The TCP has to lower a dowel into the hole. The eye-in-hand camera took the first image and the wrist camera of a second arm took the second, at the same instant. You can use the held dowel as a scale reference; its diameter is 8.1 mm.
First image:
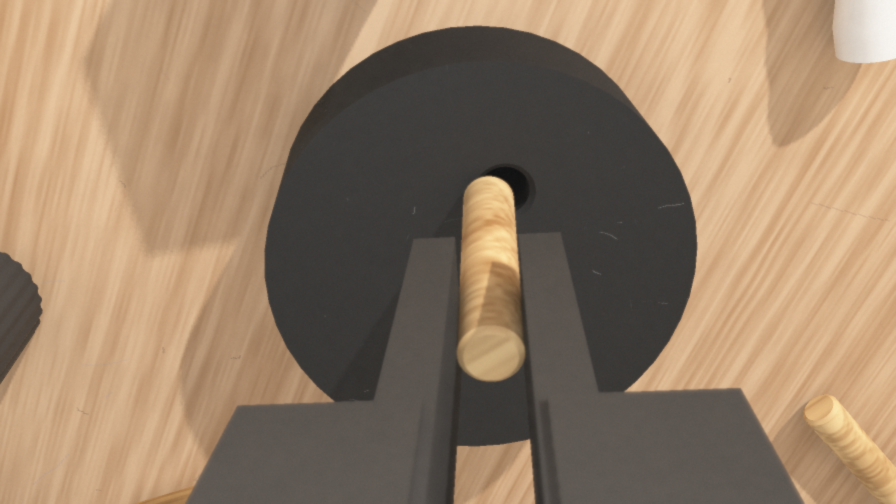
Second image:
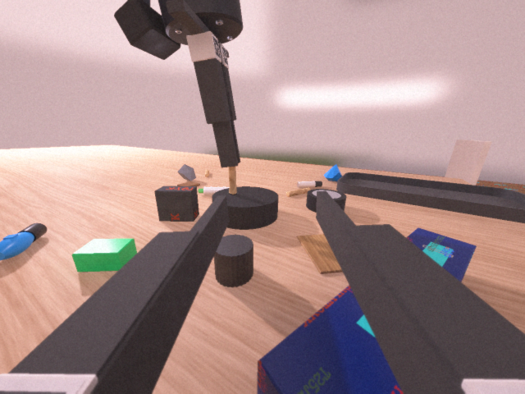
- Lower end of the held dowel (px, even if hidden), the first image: [488, 197]
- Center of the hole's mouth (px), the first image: [504, 193]
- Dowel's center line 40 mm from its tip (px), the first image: [490, 332]
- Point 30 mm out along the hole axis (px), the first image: [529, 280]
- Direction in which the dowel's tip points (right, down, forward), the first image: [0.03, -0.47, 0.88]
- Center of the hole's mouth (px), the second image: [233, 193]
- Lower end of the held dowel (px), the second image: [233, 193]
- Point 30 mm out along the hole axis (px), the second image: [232, 167]
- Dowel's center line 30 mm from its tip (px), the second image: [232, 167]
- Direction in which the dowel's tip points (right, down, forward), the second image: [-0.03, 0.92, 0.40]
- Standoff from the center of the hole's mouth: 1.2 mm
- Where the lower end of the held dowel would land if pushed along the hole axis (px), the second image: [233, 194]
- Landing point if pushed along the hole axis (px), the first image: [487, 194]
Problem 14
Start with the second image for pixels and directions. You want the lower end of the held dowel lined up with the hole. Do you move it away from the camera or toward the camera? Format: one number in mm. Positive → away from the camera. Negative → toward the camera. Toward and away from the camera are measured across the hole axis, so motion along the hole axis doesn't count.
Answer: +2.7
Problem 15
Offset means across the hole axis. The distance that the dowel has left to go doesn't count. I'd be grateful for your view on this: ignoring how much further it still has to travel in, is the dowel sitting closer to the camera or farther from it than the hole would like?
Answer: closer
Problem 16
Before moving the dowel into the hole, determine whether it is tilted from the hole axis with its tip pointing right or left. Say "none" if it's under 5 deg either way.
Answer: none
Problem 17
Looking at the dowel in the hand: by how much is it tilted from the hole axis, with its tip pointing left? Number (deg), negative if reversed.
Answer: 0
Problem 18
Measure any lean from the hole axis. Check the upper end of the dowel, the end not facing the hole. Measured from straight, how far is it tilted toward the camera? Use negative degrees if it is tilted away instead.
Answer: 5°
